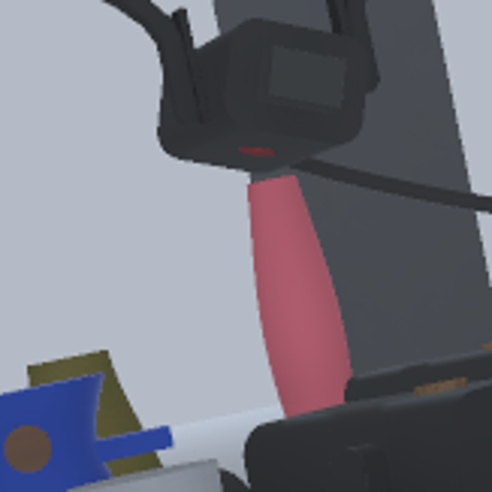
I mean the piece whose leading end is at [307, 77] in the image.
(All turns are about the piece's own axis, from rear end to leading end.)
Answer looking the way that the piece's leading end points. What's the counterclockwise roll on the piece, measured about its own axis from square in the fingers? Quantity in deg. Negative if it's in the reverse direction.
19.6

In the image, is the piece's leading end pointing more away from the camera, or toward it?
toward
